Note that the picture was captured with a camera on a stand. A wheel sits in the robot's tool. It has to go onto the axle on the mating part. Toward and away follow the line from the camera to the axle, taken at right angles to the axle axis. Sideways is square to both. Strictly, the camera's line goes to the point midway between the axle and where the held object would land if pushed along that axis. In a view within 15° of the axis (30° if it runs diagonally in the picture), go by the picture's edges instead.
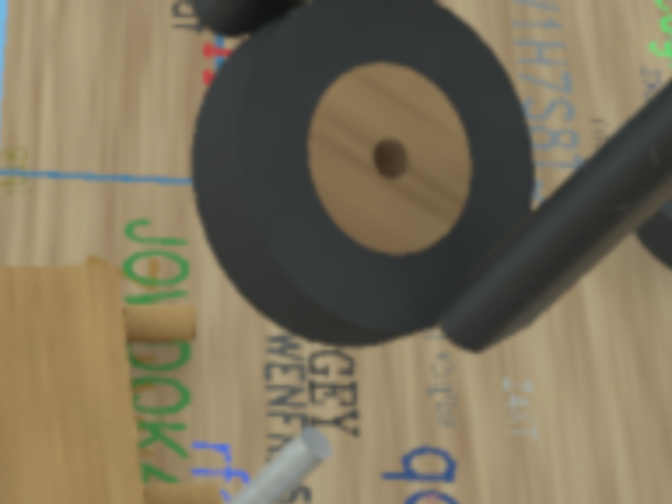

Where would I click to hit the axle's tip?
(316, 442)
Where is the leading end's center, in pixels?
(335, 181)
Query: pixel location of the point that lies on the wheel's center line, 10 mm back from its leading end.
(382, 162)
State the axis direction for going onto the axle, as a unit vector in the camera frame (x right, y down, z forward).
[-0.54, 0.47, 0.70]
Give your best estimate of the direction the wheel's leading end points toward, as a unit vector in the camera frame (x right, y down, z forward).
[-0.43, 0.00, 0.90]
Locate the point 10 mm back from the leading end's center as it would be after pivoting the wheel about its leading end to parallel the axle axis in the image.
(390, 124)
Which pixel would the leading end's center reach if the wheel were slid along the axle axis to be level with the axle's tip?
(271, 250)
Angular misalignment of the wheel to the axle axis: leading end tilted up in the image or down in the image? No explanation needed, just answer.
Up
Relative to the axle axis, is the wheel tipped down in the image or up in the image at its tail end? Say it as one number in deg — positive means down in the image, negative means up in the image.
13.6
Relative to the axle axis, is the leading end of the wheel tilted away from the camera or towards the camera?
Away
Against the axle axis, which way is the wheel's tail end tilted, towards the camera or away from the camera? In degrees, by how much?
27.3° towards
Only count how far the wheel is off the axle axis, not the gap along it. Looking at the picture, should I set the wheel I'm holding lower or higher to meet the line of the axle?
lower
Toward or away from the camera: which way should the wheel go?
Toward the camera
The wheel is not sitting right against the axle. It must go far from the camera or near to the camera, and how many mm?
Near to the camera, by 20.1 mm.
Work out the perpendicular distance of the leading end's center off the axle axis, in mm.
27.6
